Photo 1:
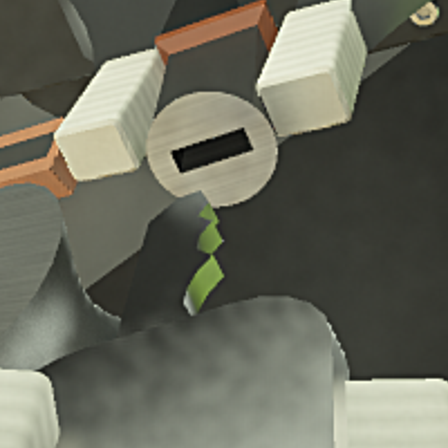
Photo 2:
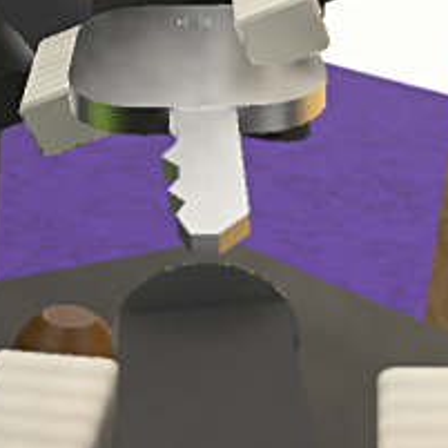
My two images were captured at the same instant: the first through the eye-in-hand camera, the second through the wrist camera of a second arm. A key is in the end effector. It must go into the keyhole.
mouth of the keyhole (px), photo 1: (211, 150)
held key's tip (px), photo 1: (194, 203)
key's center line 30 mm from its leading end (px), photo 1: (150, 412)
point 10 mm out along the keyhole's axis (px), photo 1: (206, 200)
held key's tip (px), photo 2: (205, 245)
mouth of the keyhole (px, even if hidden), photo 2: (206, 341)
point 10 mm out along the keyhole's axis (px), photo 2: (199, 267)
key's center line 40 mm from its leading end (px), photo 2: (196, 47)
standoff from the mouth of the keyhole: 11.7 mm
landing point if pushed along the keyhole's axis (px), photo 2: (213, 329)
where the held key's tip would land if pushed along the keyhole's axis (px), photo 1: (202, 144)

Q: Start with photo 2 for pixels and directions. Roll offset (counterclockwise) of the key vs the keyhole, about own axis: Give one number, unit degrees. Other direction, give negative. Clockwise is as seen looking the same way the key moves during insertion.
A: 2

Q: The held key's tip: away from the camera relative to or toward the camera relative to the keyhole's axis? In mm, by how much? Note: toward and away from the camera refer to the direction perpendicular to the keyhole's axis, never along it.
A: toward, 1.0 mm

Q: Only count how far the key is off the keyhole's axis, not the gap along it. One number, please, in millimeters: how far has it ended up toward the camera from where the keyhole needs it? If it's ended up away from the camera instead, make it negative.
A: +1.0 mm

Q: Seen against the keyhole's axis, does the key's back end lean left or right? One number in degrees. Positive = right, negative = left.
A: 1

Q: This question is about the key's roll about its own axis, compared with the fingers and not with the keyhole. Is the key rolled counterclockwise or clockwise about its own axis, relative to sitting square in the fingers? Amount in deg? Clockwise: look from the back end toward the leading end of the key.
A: counterclockwise, 22°

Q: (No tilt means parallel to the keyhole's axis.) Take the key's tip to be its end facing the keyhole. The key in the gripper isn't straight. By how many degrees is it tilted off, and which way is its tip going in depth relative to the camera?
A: 3°, tip away from the camera

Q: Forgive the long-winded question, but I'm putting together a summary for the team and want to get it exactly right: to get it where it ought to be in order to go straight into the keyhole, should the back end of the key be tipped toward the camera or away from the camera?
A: Away

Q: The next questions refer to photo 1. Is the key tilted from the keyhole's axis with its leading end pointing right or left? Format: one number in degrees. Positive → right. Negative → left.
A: 2
